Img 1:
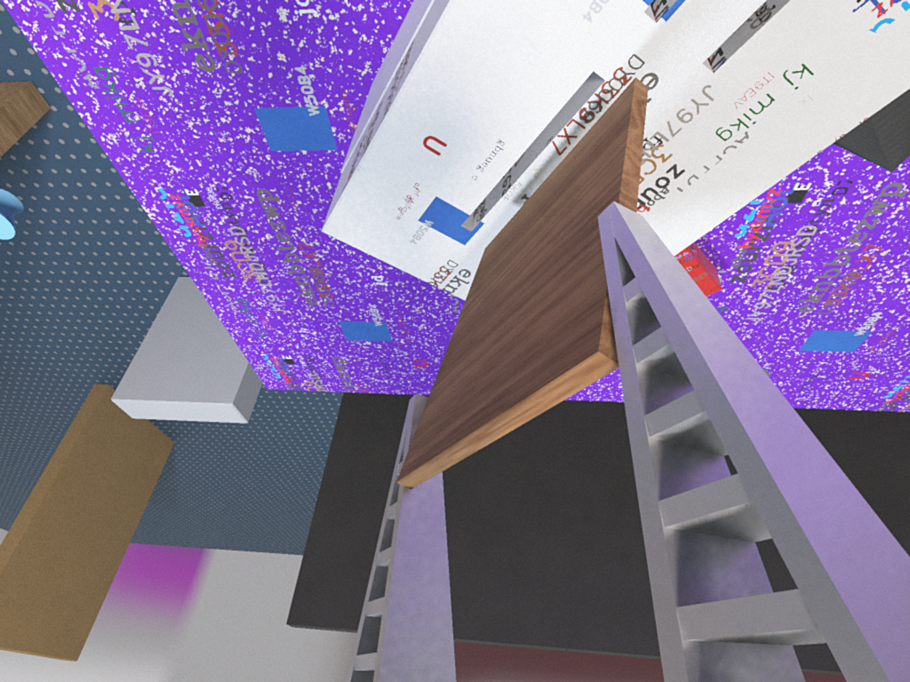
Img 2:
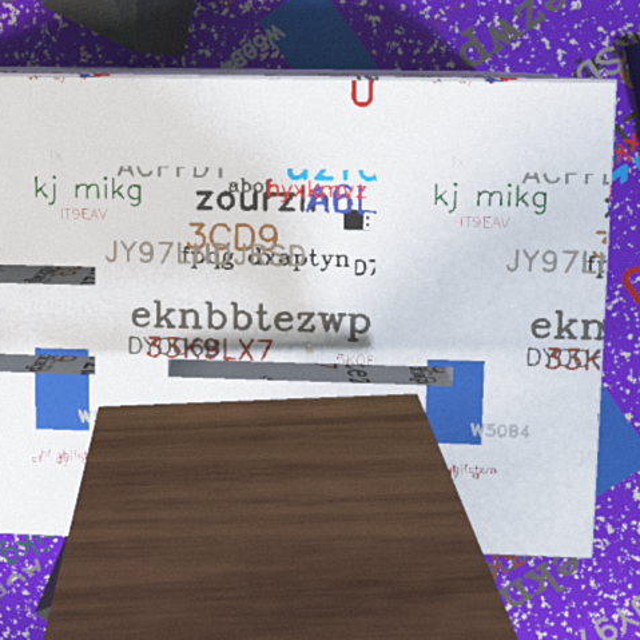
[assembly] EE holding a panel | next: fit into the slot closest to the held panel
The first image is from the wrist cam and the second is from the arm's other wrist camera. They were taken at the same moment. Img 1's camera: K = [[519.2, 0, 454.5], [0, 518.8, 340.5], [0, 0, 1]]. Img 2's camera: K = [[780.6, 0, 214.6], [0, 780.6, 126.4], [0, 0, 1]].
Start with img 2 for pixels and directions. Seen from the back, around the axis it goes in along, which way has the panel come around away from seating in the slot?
Counterclockwise
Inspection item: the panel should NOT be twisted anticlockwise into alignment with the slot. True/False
True
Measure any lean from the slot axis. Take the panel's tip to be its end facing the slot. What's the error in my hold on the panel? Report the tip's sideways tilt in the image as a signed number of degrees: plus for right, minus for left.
-2°
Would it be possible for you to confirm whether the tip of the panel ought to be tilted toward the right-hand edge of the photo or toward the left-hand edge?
It ought to be tilted toward the right-hand edge.
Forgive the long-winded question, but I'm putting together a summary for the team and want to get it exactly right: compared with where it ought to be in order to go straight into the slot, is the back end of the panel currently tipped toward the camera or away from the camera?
Away
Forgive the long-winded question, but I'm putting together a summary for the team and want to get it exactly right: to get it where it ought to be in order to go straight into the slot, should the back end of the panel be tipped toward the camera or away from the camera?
Toward
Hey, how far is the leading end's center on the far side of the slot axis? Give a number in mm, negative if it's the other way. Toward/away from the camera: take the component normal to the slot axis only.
-1.9
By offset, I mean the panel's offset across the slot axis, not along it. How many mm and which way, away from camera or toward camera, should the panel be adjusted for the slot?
1.9 mm away from the camera.
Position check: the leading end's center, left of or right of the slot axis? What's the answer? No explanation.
Left
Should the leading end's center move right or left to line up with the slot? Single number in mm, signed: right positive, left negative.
10.4
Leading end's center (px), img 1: (552, 181)
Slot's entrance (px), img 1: (523, 163)
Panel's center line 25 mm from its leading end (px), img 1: (534, 245)
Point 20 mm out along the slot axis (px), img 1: (522, 209)
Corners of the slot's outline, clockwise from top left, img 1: (593, 70), (605, 80), (471, 231), (460, 225)
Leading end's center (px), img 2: (257, 407)
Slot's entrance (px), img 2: (308, 372)
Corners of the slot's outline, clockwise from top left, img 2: (167, 358), (453, 367), (452, 386), (167, 377)
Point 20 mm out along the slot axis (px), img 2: (315, 416)
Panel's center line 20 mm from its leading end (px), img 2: (264, 485)
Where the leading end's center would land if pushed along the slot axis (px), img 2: (257, 366)
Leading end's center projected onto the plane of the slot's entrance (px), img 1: (550, 136)
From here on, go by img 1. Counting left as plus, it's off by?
-7.5 mm
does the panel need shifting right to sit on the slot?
no
